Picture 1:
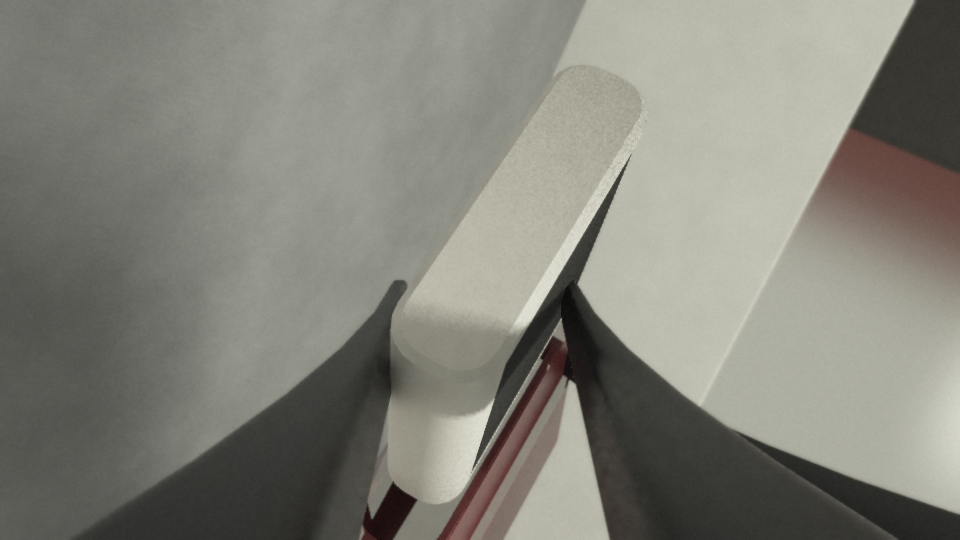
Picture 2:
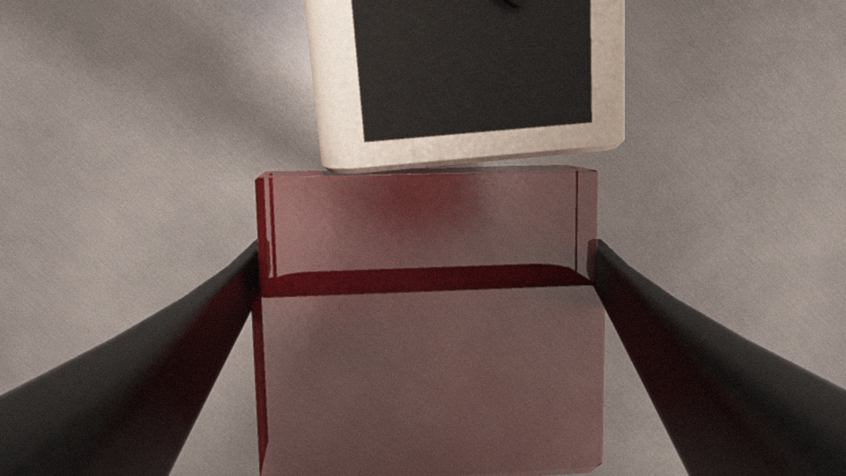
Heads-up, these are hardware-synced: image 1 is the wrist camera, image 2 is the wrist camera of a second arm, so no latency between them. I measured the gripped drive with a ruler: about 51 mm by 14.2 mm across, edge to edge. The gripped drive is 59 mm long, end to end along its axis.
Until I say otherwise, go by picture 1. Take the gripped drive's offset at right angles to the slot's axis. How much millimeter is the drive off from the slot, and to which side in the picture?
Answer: 4 mm to the right
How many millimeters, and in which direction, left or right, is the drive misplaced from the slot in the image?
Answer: 4 mm, right
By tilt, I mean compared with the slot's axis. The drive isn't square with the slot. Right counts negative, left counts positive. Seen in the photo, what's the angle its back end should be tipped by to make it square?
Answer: 5°
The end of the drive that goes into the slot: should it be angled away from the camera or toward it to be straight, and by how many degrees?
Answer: Toward the camera, 7°
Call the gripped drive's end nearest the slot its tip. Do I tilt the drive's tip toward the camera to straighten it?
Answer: Yes.
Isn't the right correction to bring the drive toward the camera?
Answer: Yes
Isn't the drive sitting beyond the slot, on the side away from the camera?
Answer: Yes
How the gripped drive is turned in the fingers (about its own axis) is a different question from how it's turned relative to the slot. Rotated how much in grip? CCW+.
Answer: -29°
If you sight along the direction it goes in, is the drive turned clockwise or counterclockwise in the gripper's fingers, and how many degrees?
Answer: Clockwise, 29 degrees
